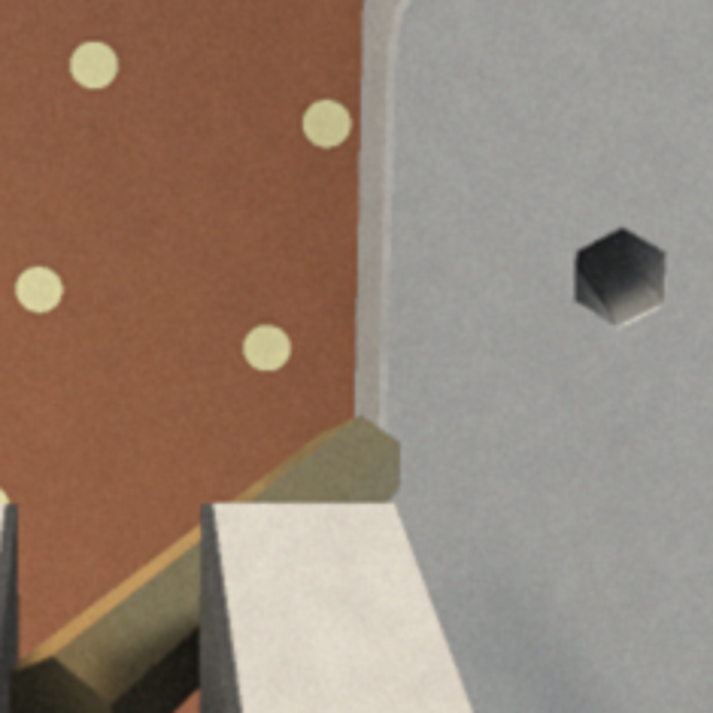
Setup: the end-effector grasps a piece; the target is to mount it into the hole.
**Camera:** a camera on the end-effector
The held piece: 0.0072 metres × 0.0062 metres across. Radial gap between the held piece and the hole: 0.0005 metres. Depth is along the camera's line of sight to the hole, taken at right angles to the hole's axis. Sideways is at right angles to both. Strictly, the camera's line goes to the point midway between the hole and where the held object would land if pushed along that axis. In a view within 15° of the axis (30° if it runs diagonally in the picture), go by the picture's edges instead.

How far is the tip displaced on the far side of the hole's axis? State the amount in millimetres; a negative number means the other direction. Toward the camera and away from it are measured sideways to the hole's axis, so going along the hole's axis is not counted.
1
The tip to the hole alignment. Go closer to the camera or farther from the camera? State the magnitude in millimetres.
Closer, 1 mm
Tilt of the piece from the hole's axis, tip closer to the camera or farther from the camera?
Farther
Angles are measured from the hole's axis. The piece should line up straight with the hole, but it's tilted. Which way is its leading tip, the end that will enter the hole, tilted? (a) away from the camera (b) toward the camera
a
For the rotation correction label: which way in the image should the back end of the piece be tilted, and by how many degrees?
Right, 14°
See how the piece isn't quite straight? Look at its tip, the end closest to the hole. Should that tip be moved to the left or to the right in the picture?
Left
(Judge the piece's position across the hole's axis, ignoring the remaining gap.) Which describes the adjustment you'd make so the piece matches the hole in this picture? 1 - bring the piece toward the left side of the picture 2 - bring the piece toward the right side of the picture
2
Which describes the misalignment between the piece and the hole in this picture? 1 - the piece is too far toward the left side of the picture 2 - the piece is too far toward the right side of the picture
1
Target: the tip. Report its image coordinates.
(360, 461)
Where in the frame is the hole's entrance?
(620, 277)
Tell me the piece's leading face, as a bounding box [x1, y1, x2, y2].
[320, 417, 400, 505]
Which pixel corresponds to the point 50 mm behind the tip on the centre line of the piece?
(102, 683)
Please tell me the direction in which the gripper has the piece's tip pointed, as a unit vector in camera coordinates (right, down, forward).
[0.39, -0.02, 0.92]
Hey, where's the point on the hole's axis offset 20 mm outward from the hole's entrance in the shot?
(678, 351)
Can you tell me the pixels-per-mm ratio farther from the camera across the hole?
11.9
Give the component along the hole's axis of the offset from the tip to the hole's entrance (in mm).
13 mm
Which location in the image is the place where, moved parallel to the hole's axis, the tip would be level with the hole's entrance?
(350, 404)
